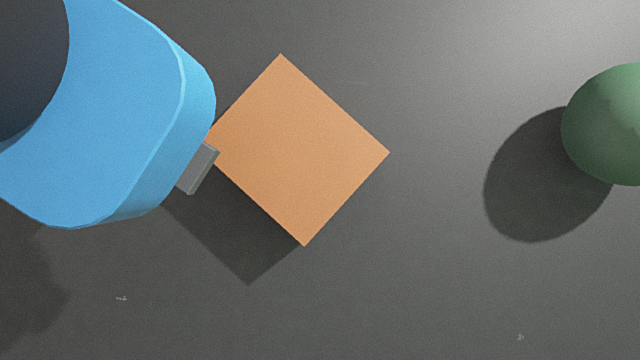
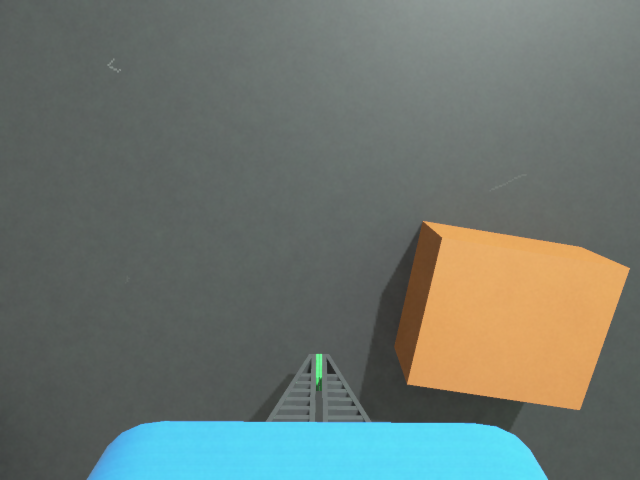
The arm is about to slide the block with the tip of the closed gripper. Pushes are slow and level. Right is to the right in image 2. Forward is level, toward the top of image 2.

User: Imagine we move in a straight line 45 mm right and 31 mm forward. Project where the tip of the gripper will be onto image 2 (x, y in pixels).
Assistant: (438, 284)

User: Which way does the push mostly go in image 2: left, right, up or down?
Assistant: right

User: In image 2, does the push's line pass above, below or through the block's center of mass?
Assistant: Above it

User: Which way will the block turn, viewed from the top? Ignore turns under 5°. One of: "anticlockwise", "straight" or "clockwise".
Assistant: clockwise
